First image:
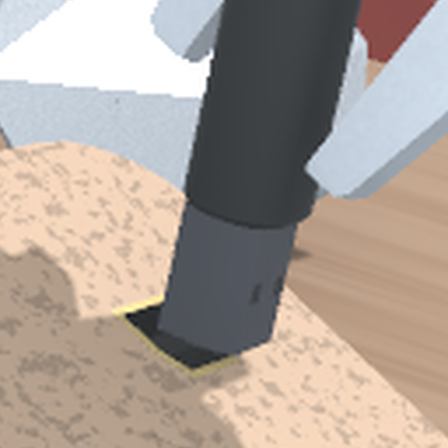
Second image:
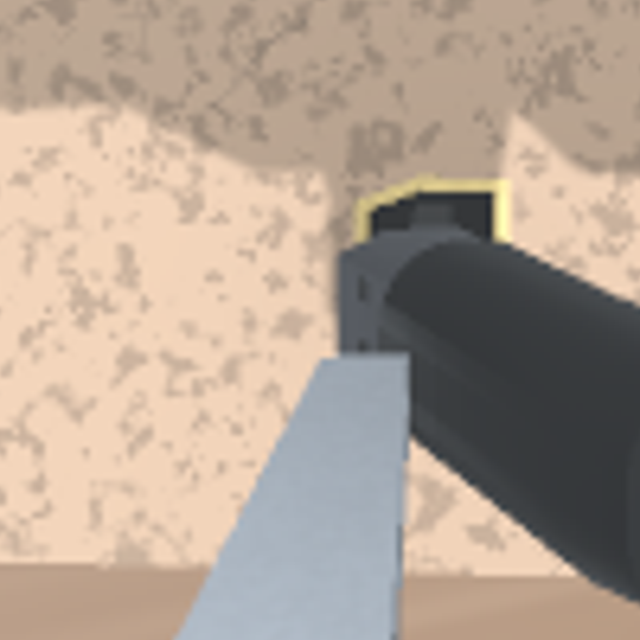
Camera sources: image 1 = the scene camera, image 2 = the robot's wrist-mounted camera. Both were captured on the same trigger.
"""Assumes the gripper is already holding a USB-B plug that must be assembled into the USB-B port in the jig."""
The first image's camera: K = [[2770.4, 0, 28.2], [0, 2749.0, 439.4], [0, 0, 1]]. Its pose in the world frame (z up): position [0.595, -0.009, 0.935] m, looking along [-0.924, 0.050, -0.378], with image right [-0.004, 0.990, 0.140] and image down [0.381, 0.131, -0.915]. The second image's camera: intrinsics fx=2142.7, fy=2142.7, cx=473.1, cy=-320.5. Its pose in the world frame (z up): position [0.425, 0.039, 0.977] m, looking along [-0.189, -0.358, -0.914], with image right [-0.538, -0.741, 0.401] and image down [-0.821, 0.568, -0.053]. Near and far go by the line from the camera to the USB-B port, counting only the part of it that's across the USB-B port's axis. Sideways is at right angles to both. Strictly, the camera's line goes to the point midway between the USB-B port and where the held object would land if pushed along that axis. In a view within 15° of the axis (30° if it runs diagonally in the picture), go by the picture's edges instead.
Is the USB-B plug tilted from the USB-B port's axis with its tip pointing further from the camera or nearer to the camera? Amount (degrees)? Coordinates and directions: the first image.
Nearer, 7 degrees
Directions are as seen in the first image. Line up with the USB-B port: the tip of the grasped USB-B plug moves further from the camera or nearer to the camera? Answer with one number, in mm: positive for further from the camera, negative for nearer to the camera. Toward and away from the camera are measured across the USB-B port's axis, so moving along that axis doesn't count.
-1
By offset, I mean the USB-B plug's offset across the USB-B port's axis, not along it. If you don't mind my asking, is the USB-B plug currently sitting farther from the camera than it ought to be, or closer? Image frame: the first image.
farther
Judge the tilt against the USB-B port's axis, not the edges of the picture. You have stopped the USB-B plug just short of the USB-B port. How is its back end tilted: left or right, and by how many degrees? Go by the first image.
Left, 19°
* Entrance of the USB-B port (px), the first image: (180, 334)
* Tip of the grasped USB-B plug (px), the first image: (217, 335)
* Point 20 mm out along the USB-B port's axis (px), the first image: (295, 156)
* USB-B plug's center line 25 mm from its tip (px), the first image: (279, 59)
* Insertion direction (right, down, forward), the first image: [-0.44, 0.71, 0.55]
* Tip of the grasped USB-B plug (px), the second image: (394, 297)
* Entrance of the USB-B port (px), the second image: (430, 260)
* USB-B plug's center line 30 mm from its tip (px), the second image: (596, 423)
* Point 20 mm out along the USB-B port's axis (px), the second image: (426, 339)
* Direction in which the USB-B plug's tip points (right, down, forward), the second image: [-0.35, 0.07, 0.93]
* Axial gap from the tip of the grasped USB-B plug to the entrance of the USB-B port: 1 mm
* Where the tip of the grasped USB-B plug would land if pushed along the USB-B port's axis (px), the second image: (394, 292)
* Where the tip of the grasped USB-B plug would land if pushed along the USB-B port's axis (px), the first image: (210, 346)
